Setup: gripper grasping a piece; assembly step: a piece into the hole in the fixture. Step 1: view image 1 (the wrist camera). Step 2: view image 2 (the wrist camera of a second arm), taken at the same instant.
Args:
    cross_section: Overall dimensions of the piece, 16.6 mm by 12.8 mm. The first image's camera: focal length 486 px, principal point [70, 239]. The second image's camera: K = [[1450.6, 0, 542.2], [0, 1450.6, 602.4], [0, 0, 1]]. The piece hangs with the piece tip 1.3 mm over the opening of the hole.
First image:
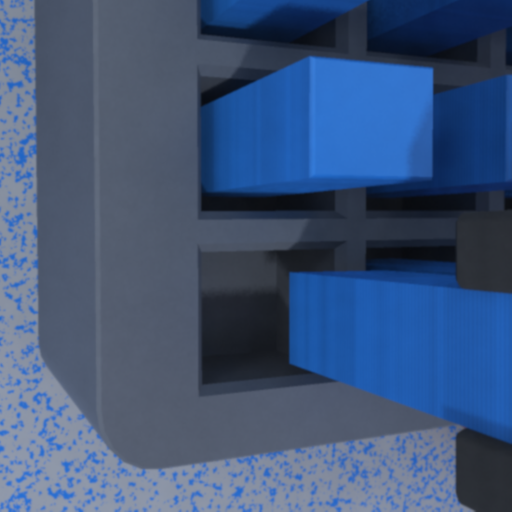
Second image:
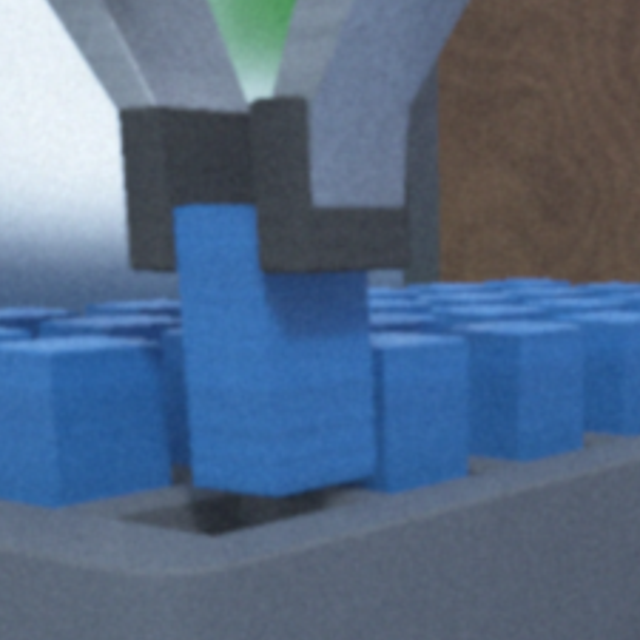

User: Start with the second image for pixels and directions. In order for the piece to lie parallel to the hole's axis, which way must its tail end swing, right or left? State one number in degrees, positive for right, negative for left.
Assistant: 1
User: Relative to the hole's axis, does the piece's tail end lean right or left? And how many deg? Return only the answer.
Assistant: 1 deg left
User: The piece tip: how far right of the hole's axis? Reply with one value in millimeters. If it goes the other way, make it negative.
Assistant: 6.7
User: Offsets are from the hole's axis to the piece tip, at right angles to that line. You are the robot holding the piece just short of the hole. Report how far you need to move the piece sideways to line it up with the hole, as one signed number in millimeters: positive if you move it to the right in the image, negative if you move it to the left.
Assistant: -6.7 mm
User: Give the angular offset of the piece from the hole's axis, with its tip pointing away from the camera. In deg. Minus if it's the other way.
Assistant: -1
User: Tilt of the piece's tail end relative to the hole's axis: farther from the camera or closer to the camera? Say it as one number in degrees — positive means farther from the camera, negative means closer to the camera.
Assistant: 1
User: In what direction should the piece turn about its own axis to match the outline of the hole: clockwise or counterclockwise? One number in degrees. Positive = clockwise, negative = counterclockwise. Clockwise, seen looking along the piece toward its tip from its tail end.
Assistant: -1
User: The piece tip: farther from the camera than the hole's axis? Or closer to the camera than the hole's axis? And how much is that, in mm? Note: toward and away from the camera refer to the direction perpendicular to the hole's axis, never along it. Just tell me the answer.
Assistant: 6.5 mm farther
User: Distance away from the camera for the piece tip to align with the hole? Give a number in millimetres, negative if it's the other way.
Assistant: -6.5
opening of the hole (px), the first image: [276, 315]
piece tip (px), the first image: [336, 315]
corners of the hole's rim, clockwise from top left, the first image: [205, 252], [341, 248], [340, 373], [206, 387]
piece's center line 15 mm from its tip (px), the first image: [437, 334]
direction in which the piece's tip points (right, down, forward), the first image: [-0.25, 0.00, 0.97]
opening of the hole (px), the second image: [227, 505]
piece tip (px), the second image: [286, 482]
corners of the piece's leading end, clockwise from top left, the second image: [194, 488], [296, 467], [376, 476], [276, 499]
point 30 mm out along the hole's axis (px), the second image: [215, 226]
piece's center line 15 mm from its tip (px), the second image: [279, 351]
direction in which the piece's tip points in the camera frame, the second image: [0.01, 0.97, 0.25]
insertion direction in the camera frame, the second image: [-0.01, 0.97, 0.26]
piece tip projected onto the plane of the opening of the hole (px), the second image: [287, 493]
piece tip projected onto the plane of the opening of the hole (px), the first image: [330, 313]
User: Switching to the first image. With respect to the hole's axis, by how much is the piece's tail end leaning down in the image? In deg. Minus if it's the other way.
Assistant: -1
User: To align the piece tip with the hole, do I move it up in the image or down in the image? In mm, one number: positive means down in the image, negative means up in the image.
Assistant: 2.1
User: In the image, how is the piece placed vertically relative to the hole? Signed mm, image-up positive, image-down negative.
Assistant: +2.1 mm
